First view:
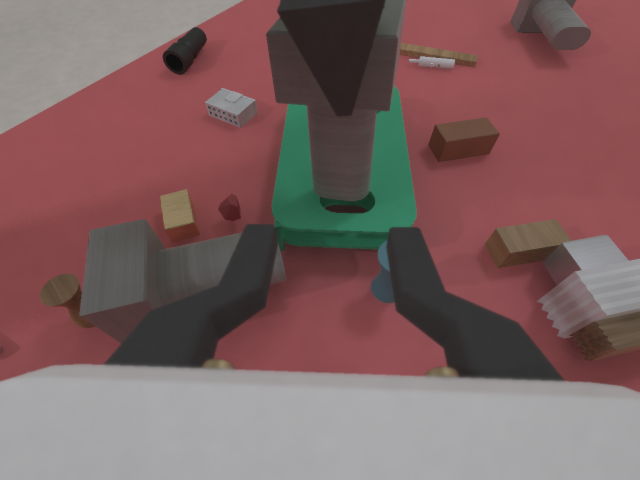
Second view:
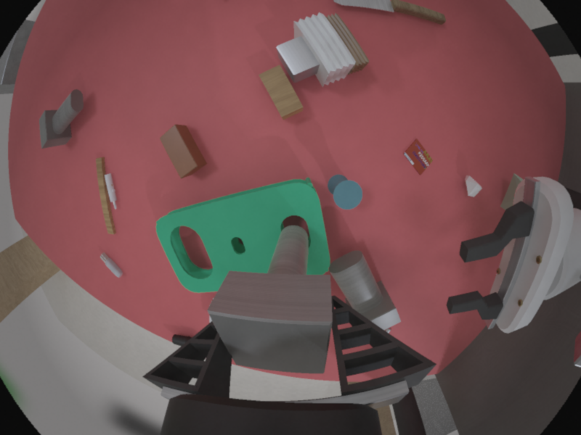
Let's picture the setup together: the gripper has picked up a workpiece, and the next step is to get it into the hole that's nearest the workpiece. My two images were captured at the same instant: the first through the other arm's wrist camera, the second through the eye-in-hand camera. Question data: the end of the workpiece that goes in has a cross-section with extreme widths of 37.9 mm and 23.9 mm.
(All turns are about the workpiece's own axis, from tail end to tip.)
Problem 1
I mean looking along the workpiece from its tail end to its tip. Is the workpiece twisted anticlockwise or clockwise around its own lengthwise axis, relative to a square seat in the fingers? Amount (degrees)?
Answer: clockwise, 10 degrees
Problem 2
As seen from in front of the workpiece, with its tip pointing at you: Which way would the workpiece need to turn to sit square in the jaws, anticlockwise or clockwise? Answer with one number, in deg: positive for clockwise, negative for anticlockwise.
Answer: 10
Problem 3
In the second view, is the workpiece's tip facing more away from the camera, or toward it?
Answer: away
